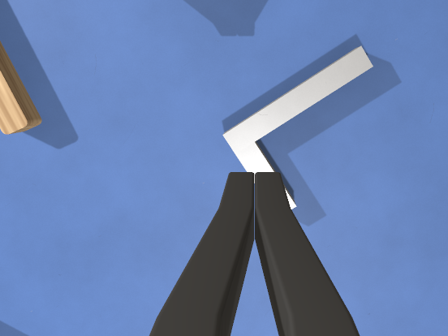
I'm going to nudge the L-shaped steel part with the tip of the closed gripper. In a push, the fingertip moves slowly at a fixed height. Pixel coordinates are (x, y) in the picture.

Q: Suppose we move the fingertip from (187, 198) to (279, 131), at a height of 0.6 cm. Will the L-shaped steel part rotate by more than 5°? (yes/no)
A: no
